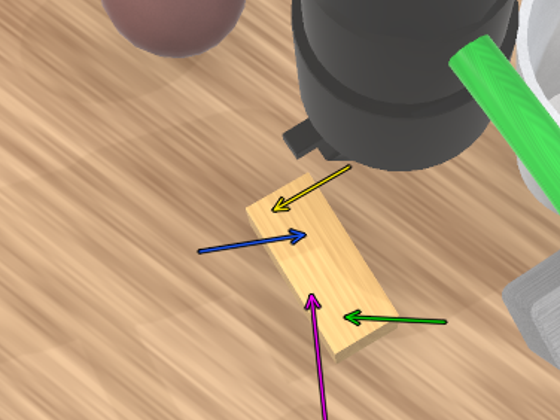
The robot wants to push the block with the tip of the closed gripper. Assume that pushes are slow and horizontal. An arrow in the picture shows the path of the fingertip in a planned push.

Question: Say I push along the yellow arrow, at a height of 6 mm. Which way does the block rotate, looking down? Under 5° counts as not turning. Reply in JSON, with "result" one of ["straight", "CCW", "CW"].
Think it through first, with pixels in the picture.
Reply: The push goes from (349, 166) to (274, 209).
In the picture, it goes mostly left.
The center of mass is at (322, 268).
The push's line passes above the center of mass.
Pushing left, above the center of mass, turns it counterclockwise.
Answer: {"result": "CCW"}
